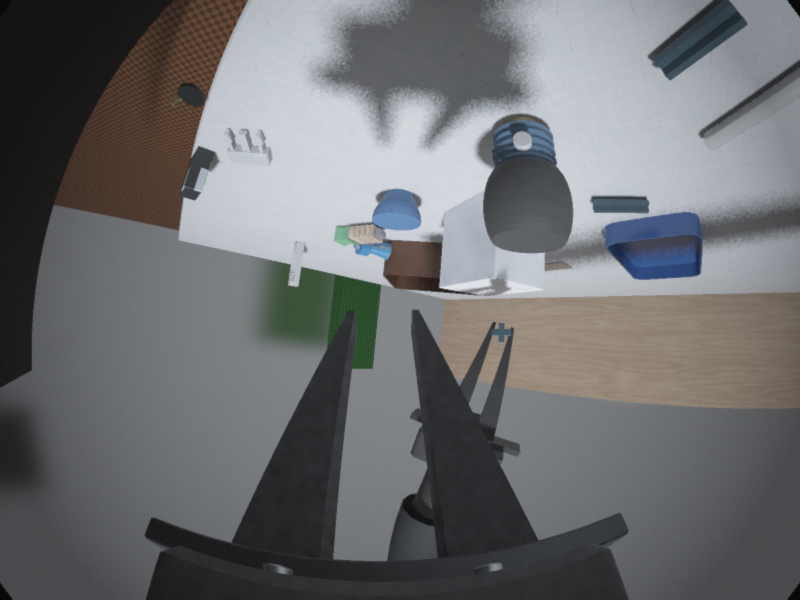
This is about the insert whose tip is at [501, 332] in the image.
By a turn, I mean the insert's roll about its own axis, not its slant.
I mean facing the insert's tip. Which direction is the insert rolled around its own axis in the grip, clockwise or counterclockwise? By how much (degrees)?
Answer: 17° counterclockwise

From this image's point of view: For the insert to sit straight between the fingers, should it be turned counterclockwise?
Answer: no

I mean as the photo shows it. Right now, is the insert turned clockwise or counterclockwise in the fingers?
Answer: counterclockwise

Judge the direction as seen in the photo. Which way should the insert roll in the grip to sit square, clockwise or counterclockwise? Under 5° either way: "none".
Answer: clockwise
